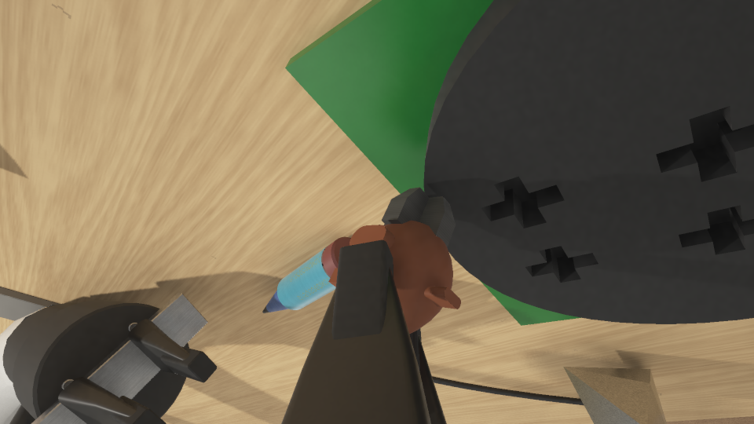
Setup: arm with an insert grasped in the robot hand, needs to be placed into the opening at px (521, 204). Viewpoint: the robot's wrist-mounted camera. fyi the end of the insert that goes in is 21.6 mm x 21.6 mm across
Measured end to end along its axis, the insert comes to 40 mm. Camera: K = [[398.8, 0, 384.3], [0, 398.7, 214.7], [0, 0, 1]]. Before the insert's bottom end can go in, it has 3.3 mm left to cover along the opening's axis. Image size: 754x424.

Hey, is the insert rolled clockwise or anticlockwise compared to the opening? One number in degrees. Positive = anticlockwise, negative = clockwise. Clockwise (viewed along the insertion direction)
1.4
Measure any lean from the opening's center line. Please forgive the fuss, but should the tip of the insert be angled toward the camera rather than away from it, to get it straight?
No
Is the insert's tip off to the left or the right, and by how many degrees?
The right, 15.4°
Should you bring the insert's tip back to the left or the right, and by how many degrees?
The left, 15.4°
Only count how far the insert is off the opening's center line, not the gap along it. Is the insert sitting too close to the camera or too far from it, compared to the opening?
Too close
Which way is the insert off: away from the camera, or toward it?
toward
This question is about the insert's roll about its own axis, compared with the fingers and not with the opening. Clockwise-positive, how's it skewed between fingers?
-19.6°
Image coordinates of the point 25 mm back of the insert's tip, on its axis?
(397, 274)
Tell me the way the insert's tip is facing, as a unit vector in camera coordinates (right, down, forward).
[0.38, -0.81, 0.45]
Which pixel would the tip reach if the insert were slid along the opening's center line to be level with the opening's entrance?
(428, 194)
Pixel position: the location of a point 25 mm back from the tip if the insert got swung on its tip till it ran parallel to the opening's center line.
(420, 273)
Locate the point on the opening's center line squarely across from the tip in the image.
(522, 212)
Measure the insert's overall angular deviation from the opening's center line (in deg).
16.9 degrees
